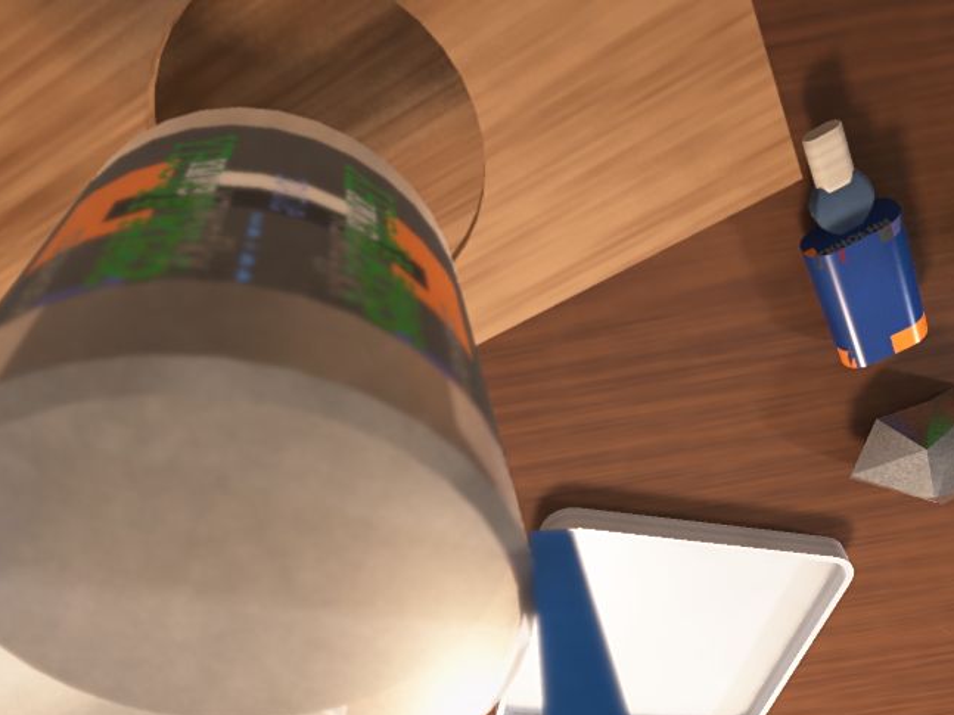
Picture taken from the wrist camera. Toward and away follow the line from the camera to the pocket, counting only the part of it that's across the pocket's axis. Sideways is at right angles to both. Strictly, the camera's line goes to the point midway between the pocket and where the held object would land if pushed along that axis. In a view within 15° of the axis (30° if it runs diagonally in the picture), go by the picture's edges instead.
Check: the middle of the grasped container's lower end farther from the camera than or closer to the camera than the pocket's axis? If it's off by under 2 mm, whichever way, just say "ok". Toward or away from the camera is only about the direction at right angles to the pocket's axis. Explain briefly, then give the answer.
Leading end at [278, 302], pocket at [321, 162]
Gap along the axis ≈ 33.0 mm
Pushed straight in, it lands at [309, 224]
Its miss has a component of 61.1 px farther from the camera
Scale that way ≈ 5.04 px/mm
Offset = 61.1 / 5.04 = 12.1 mm
Final answer: farther
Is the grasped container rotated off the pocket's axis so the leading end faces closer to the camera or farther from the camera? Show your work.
Leading end at [278, 302]
50 mm back along its center line: [252, 483]
If it were straight, that would be at [199, 498]
The difference has a component of 29.4 px closer to the camera
At about 6.39 px/mm, that's 29.4 / 6.39 = 4.6 mm
Its back end leans asin(4.6 / 50) = 5° that way, so its leading end points farther from the camera
Final answer: farther
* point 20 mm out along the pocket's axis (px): [304, 201]
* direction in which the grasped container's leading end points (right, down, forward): [-0.20, -0.63, 0.75]
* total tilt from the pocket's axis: 7°
